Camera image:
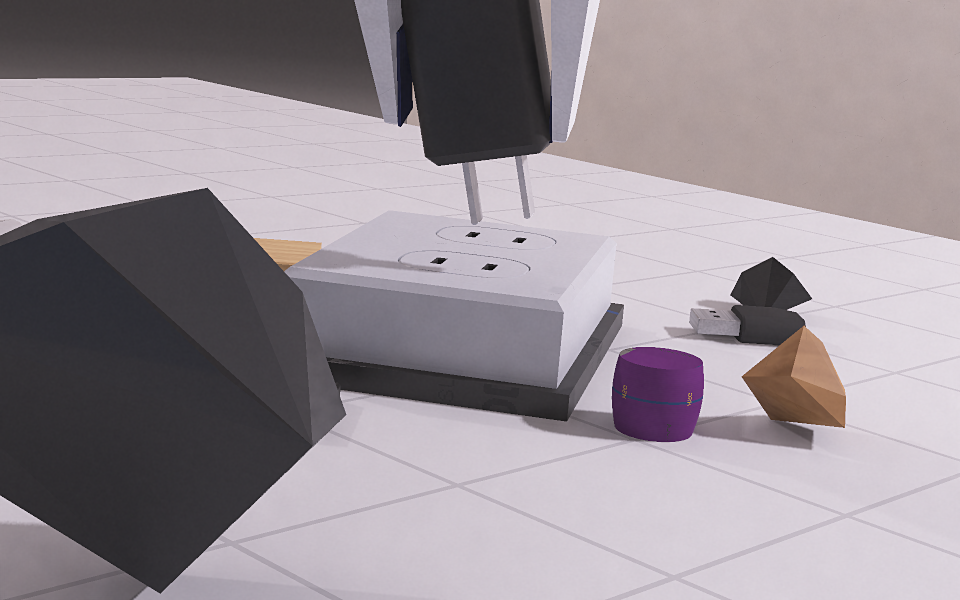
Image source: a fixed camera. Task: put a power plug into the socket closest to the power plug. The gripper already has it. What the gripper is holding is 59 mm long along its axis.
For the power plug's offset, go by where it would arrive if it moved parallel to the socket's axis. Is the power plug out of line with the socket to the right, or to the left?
right
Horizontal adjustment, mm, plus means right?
-8.5 mm
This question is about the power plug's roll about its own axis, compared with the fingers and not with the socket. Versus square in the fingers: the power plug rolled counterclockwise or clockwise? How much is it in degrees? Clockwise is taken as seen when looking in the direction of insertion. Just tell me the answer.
0°
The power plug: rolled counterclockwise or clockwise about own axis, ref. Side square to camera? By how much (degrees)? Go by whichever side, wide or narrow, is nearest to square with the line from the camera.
13° clockwise
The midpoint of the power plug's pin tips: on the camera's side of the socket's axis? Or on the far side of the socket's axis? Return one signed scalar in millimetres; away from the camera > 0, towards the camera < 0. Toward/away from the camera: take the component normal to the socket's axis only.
-10.2
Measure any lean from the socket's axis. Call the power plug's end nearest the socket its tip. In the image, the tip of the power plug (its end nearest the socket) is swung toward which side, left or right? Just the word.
right
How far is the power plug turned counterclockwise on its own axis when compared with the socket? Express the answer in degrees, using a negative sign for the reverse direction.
0
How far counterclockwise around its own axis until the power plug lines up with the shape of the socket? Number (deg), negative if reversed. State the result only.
0
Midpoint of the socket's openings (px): (464, 263)
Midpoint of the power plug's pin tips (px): (503, 219)
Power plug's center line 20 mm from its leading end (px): (490, 135)
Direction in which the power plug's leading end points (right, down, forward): [0.15, 0.97, 0.21]
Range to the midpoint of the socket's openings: 39.2 cm
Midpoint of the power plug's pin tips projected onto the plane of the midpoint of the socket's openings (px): (498, 275)
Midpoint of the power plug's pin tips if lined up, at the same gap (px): (468, 209)
